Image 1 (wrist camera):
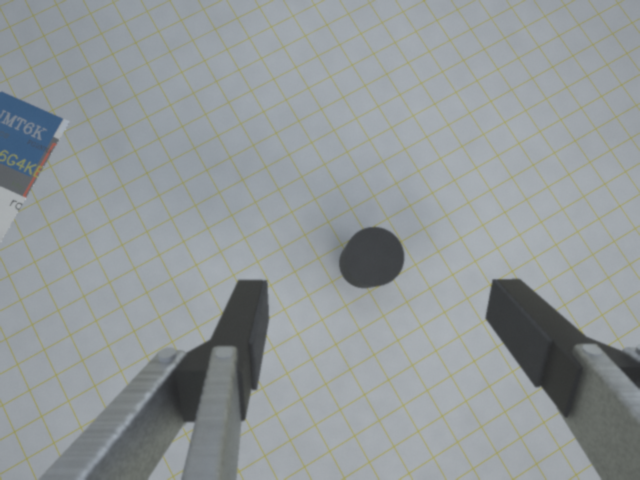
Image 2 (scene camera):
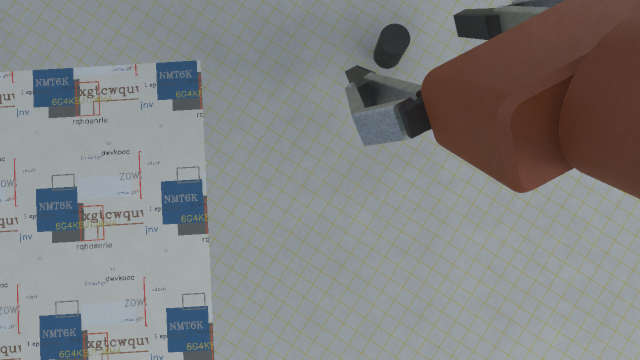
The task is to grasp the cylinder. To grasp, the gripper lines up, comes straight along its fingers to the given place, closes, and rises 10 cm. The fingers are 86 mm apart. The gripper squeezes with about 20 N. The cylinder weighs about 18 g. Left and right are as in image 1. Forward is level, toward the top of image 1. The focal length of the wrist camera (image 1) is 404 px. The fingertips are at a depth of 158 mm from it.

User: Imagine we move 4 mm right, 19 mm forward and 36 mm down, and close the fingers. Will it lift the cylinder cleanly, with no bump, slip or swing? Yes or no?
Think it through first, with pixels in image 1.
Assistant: Open fingertips: (285, 260) and (462, 260)
Their height above the table: 18 mm
Way in: clear.
The fingers overlap it by 23 mm from their tips.
Width at the pads: 25 mm
Once gripped, the pads press on it head-on.
Weight: about 18 g
Center of mass: (368, 260)
The pads can hold that.
Answer: Yes

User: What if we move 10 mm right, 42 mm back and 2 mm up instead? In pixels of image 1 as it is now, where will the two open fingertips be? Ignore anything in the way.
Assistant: (292, 413) and (522, 411)

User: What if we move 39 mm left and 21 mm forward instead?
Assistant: (170, 246) and (388, 246)
